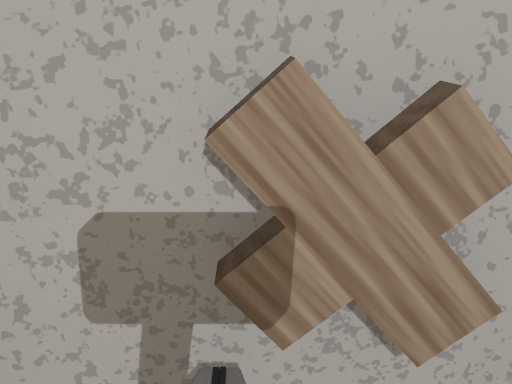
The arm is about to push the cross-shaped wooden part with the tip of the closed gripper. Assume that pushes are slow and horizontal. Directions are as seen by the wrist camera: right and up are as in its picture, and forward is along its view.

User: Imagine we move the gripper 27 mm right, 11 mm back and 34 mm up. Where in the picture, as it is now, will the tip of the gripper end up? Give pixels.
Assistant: (309, 271)

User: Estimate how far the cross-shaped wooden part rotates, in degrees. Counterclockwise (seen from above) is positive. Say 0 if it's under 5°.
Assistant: 0
